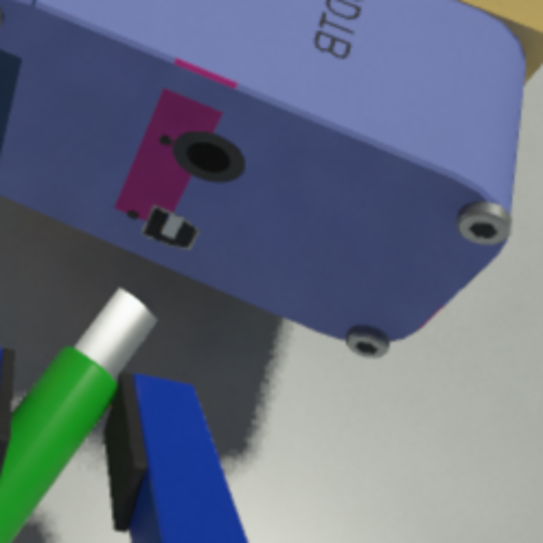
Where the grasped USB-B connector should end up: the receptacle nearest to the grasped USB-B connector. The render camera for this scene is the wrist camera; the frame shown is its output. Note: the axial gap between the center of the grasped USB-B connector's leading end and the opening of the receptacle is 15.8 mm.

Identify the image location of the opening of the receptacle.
(171, 229)
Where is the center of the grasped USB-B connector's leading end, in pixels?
(136, 309)
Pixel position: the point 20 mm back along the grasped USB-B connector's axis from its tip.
(58, 414)
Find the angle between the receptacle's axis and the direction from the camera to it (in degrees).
56
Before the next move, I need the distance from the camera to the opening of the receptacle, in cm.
16.7 cm
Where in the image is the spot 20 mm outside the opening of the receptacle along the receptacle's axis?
(132, 333)
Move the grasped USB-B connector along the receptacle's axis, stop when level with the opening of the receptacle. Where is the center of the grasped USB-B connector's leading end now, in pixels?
(165, 230)
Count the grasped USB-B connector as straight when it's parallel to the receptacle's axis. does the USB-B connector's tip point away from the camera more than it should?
no
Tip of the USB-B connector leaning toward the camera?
Yes
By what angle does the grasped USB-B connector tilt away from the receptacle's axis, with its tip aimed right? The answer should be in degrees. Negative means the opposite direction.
15
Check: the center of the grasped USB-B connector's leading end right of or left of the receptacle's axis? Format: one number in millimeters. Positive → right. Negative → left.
-0.8
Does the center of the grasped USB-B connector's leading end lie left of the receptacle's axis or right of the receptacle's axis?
Left
